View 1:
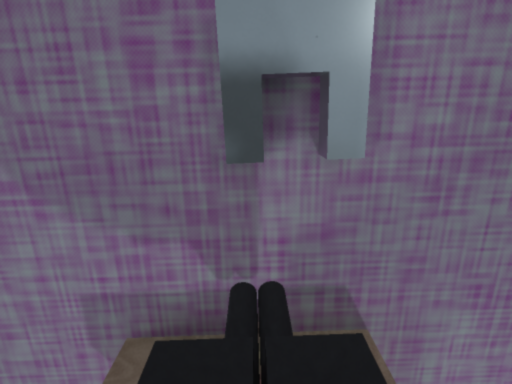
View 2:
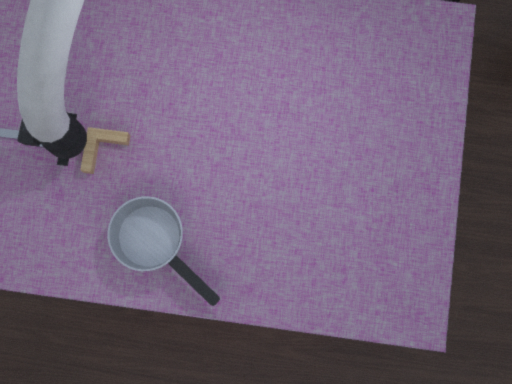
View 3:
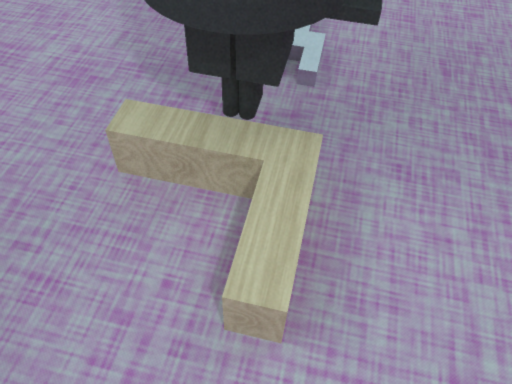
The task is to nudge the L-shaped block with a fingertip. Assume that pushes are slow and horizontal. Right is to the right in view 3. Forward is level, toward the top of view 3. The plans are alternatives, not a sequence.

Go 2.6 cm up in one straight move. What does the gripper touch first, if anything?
Nothing

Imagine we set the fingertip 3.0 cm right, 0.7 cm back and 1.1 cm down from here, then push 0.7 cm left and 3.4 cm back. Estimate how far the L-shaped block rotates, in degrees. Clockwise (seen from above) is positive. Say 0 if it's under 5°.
21

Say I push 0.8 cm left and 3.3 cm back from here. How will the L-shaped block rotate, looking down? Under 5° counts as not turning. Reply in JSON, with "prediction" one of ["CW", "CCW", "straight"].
{"prediction": "CCW"}

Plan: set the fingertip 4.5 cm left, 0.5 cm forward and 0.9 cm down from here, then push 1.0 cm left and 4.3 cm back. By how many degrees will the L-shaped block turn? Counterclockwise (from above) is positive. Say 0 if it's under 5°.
30

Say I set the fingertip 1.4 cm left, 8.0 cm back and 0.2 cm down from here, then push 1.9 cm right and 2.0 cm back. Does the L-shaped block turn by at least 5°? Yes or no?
Yes

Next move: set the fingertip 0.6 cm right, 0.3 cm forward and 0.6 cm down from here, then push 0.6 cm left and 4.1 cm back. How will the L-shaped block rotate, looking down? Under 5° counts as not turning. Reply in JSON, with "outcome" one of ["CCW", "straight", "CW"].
{"outcome": "straight"}
